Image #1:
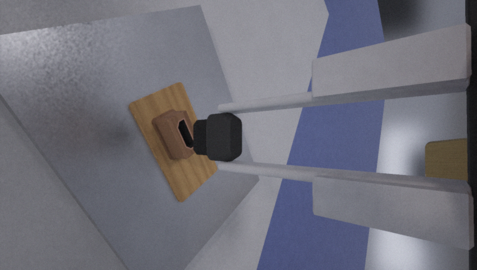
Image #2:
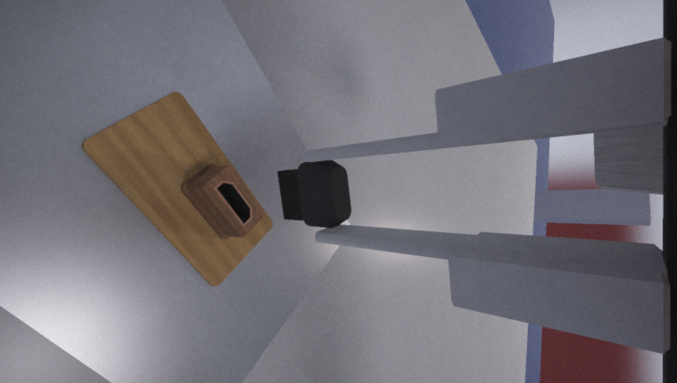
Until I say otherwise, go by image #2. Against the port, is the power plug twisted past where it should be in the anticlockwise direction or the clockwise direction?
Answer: clockwise
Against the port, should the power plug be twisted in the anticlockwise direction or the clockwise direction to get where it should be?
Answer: anticlockwise
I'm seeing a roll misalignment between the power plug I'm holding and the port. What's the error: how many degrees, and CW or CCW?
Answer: 29° CW
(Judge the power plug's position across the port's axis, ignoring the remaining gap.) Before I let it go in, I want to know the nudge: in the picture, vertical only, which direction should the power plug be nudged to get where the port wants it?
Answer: Down
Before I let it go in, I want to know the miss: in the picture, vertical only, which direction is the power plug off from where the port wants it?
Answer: Up
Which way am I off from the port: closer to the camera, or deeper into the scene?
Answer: Deeper into the scene.
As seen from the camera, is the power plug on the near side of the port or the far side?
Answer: far
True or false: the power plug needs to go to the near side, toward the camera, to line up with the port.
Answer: True
